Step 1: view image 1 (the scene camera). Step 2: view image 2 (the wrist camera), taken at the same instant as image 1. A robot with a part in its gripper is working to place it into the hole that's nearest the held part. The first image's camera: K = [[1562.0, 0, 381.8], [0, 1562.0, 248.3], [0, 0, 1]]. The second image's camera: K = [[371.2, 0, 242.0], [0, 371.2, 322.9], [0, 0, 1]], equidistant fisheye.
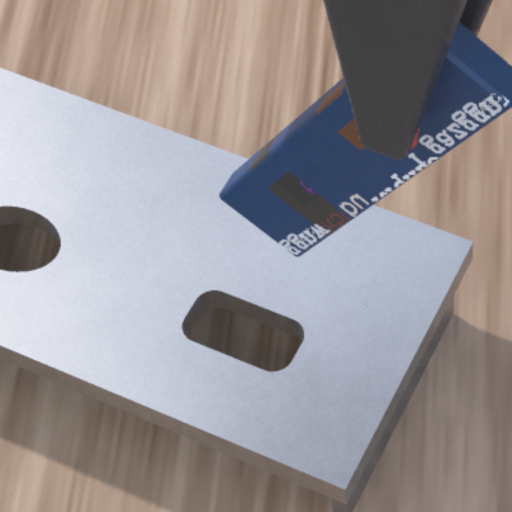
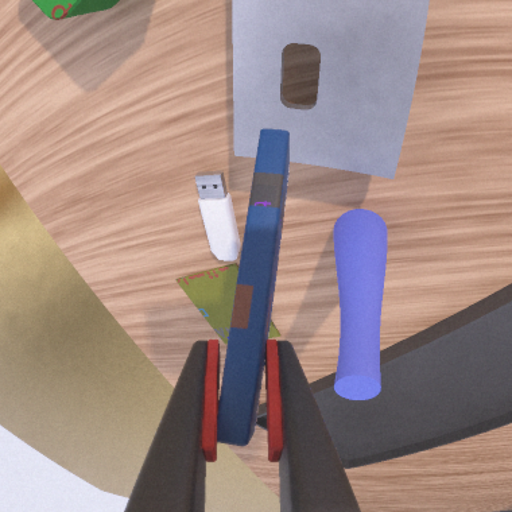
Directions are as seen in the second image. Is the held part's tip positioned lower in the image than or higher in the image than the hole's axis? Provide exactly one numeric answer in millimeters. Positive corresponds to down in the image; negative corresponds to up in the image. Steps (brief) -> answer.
Tip at [276, 149], hole at [299, 77]
Gap along the axis ≈ 42.8 mm
Pushed straight in, it lands at [296, 101]
Its miss has a component of 25.0 px down in the image
Scale that way ≈ 2.88 px/mm
Offset = 25.0 / 2.88 = 8.7 mm
Final answer: 8.7
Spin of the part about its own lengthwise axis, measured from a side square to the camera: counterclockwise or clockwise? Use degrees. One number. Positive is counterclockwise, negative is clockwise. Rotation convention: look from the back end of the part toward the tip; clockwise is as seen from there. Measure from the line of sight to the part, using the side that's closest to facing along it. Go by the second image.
6
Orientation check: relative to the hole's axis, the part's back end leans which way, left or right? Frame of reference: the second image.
Right
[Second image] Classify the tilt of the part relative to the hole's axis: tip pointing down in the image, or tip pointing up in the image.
Up
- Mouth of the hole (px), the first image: [243, 330]
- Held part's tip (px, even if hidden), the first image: [265, 215]
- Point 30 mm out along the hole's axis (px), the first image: [227, 239]
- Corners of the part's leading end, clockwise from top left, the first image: [234, 175], [309, 233], [295, 255], [220, 197]
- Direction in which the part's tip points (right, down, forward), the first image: [-0.50, 0.32, 0.81]
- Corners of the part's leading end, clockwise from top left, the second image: [263, 128], [287, 130], [287, 167], [267, 166]
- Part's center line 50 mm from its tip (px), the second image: [244, 376]
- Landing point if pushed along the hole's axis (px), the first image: [283, 349]
